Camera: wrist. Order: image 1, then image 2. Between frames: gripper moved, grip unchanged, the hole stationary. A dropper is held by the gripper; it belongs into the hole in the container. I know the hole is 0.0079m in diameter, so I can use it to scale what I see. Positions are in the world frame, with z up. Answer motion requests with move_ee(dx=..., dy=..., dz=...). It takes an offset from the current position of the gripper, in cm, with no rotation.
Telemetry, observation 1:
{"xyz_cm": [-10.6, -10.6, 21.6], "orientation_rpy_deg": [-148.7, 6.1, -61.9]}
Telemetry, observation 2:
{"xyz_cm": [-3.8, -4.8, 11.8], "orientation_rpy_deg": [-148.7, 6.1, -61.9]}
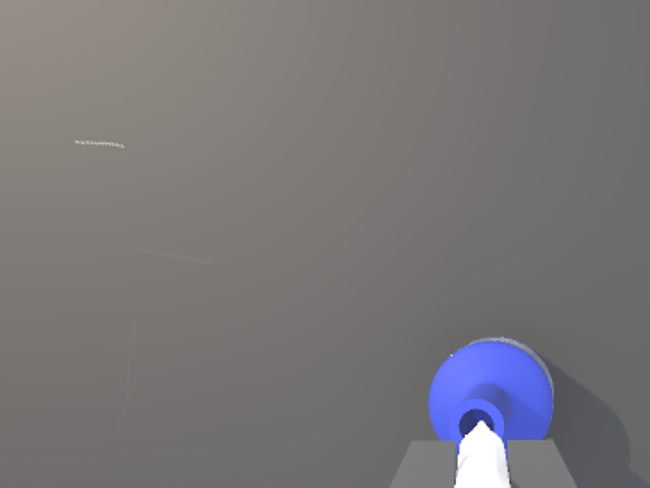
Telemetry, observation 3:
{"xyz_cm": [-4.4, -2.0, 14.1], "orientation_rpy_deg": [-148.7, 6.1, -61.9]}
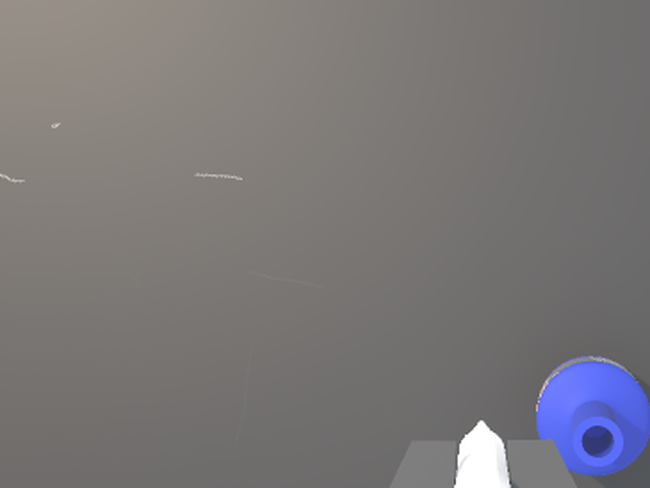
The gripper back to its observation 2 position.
move_ee(dx=0.6, dy=-2.8, dz=-2.3)
